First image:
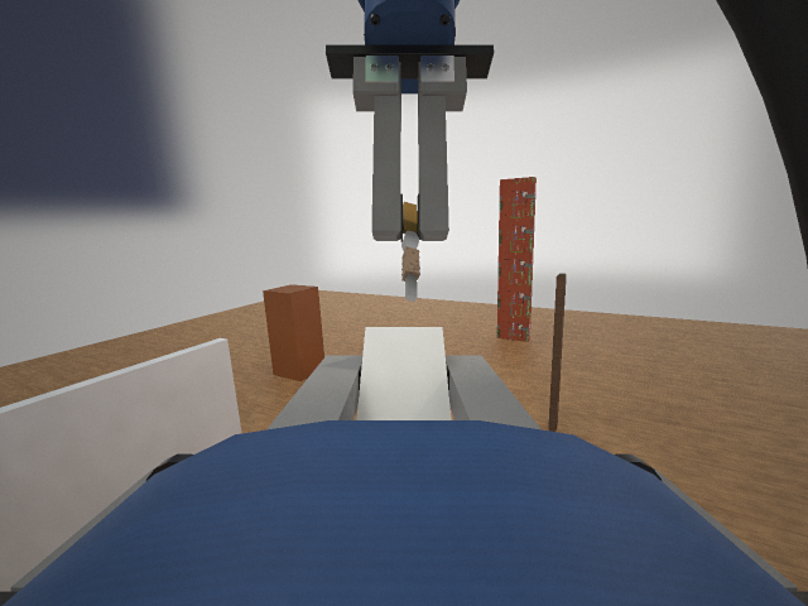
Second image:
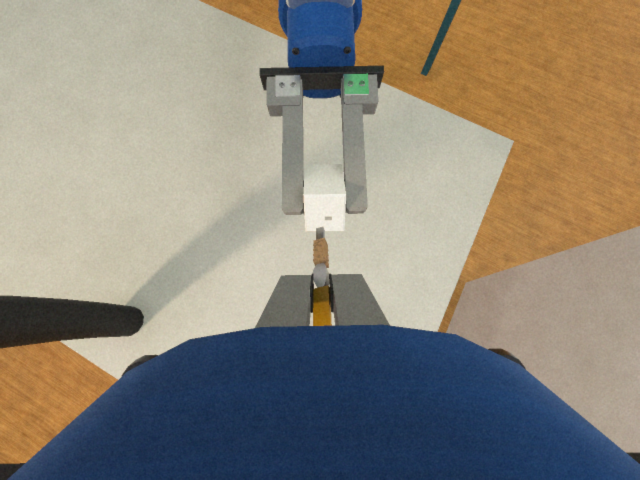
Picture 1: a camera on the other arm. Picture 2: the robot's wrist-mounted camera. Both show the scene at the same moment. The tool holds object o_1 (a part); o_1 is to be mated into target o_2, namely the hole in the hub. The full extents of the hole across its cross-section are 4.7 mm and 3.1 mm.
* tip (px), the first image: (411, 298)
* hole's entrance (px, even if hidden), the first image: (398, 353)
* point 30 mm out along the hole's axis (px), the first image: (399, 297)
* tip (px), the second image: (320, 228)
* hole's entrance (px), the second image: (328, 218)
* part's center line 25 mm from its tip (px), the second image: (321, 258)
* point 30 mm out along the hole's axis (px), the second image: (330, 248)
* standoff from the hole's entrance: 21.5 mm
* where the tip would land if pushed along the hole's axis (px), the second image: (320, 208)
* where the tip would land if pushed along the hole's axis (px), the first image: (412, 340)
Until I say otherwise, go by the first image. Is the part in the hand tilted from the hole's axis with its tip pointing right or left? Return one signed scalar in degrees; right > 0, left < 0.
0.0
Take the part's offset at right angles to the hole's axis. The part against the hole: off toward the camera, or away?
toward the camera
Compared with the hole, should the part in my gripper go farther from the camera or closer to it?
It should go farther from the camera.
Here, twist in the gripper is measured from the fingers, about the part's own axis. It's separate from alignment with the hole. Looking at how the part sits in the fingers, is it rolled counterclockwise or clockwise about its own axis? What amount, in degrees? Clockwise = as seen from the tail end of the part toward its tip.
Unclear from this view: somewhere between 0.0° and 43.0° counterclockwise. I'd look again from closer, or from another side.
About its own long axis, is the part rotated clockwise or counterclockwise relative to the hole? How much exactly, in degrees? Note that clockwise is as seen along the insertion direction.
Hard to tell from this view: probably between 15.0° clockwise and 27.0° counterclockwise. I'd look again from closer, or from another side.
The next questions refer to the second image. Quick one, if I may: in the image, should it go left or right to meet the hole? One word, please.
right
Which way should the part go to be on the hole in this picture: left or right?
right
